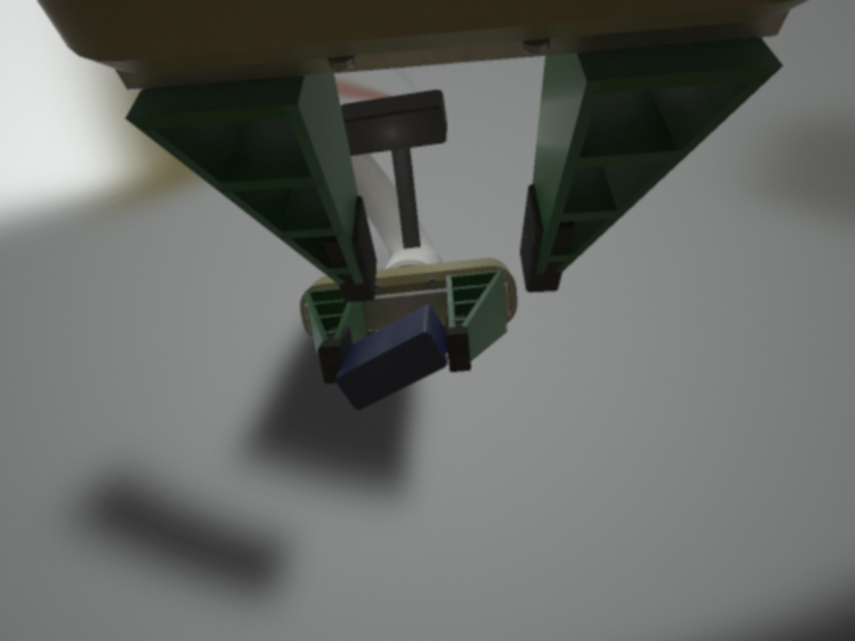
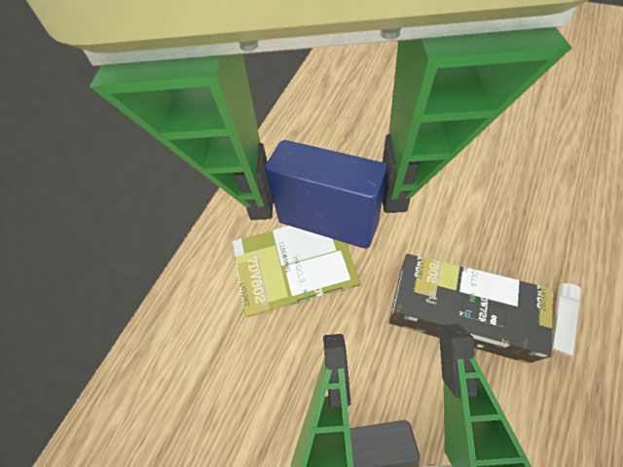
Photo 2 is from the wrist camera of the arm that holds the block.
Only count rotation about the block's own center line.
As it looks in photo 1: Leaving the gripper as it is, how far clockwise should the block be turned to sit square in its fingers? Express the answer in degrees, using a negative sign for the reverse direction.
23

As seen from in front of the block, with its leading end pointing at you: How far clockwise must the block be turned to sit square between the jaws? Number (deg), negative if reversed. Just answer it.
23

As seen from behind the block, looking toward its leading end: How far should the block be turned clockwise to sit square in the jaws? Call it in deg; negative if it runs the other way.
-23

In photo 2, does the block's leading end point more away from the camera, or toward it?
Away

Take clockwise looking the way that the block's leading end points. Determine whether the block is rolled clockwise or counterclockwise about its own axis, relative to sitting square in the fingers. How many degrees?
Clockwise, 23 deg
